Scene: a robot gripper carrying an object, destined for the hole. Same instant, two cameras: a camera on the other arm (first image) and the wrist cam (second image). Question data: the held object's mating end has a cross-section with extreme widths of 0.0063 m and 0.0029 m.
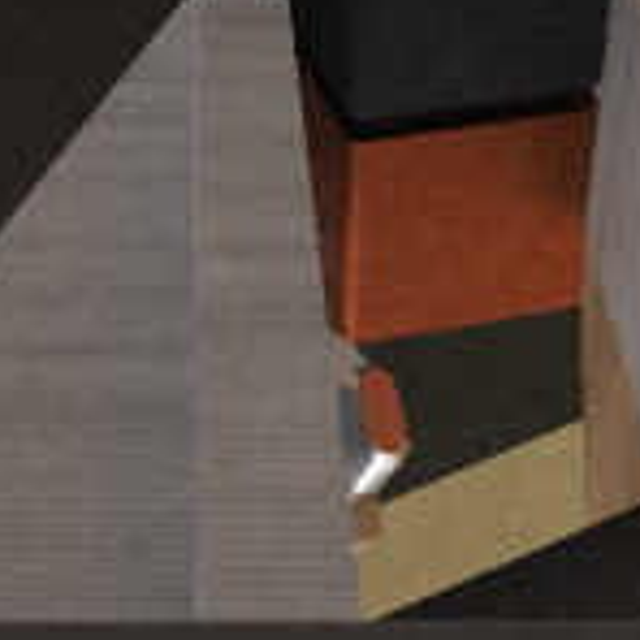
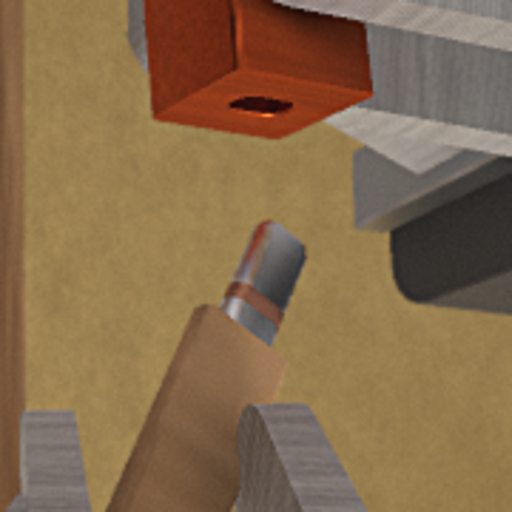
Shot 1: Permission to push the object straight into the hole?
Not yet. Swing the object's tail end 11° to the right and 30° toward the viewer, pivoting on its tip. Shift the object 0.001 m to the right. Then push it straight in.

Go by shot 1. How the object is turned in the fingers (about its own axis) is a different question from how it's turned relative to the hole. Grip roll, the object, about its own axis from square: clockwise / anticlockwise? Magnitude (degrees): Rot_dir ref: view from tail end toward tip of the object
Clockwise, 31°

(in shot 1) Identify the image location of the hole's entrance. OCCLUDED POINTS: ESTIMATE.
x=410, y=226

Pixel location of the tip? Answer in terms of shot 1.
x=382, y=410

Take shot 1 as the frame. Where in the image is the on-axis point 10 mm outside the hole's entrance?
x=404, y=359

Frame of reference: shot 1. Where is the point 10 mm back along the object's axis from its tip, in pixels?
x=350, y=452

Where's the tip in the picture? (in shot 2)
x=282, y=237

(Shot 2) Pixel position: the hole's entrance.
x=261, y=107

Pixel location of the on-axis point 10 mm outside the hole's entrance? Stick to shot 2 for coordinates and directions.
x=270, y=203

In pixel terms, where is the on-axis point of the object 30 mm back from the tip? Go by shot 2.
x=171, y=505

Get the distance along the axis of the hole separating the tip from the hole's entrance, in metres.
0.014 m

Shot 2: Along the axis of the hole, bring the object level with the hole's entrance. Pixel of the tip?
x=269, y=102

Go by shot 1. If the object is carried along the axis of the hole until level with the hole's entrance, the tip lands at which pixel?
x=390, y=229

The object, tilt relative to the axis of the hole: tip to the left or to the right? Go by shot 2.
Right

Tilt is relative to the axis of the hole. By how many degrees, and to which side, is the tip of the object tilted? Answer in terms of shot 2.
22° to the right

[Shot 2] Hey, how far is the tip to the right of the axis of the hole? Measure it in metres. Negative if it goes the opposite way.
0.001

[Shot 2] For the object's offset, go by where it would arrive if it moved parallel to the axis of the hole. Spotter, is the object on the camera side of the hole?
Yes
